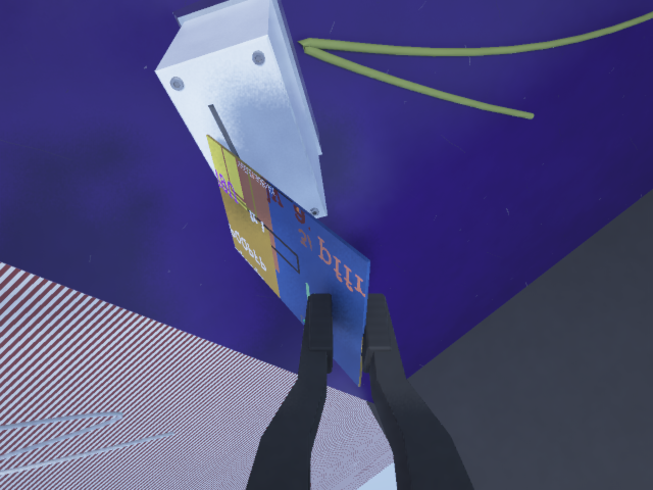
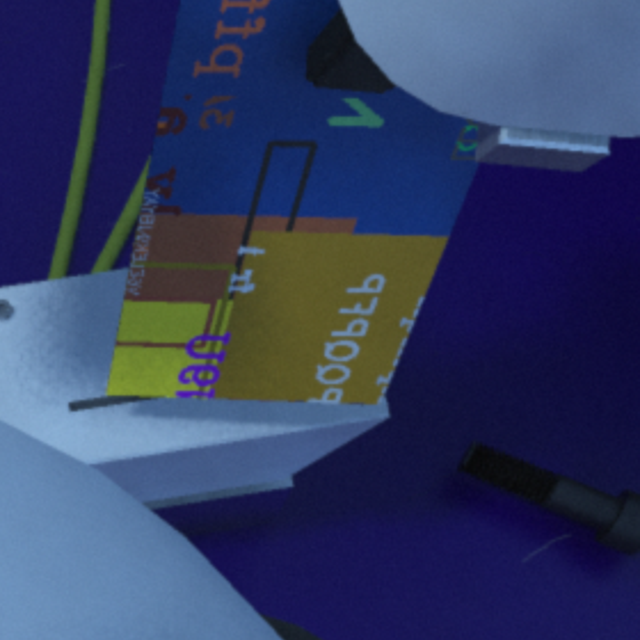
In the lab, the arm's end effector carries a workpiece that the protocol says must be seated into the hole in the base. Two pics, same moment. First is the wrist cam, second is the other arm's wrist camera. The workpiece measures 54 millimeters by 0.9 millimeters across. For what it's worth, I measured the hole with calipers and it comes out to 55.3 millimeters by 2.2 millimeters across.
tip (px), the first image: (223, 197)
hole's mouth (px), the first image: (240, 165)
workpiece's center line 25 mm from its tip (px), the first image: (252, 226)
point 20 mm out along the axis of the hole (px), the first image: (237, 193)
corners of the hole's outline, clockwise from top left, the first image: (207, 106), (213, 104), (266, 210), (261, 211)
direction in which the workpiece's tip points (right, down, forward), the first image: [-0.60, -0.52, 0.61]
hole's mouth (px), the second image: (194, 387)
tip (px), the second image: (241, 399)
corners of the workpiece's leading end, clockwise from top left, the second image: (112, 392), (371, 402), (372, 405), (112, 395)
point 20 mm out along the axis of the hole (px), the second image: (226, 357)
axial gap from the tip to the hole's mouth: 16 mm
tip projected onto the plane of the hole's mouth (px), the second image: (215, 420)
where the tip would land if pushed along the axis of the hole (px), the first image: (226, 175)
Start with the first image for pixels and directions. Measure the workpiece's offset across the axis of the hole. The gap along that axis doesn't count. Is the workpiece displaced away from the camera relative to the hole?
Yes
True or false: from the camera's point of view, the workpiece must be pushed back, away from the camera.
False
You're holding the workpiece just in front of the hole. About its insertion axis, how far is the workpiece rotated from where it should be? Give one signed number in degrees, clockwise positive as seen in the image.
+15°
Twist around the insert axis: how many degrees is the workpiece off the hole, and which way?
15°, clockwise
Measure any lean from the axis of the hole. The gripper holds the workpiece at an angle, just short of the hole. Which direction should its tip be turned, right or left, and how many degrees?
Right, 29 degrees
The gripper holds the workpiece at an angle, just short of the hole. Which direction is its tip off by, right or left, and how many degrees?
Left, 29 degrees
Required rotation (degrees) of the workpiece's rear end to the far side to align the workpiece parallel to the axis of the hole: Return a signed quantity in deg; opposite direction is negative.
16
